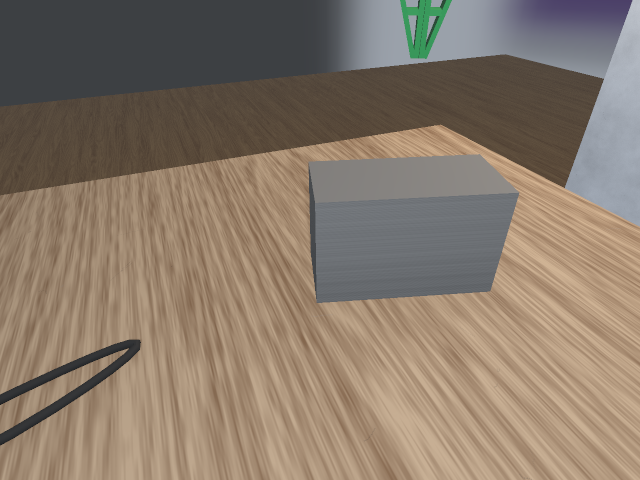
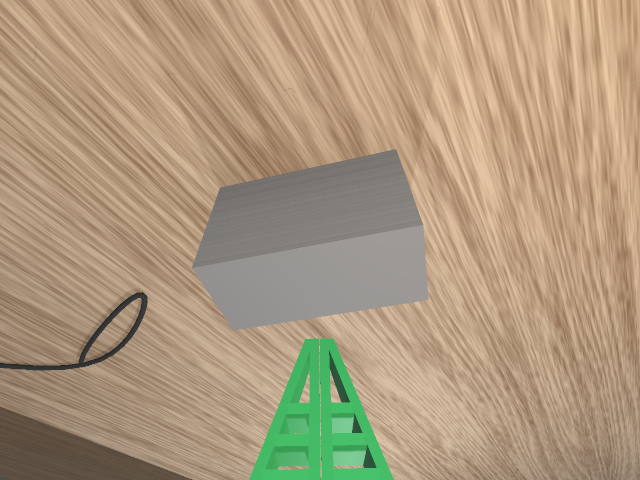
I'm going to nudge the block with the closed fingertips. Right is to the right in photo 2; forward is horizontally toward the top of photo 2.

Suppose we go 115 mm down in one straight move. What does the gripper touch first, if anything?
The block
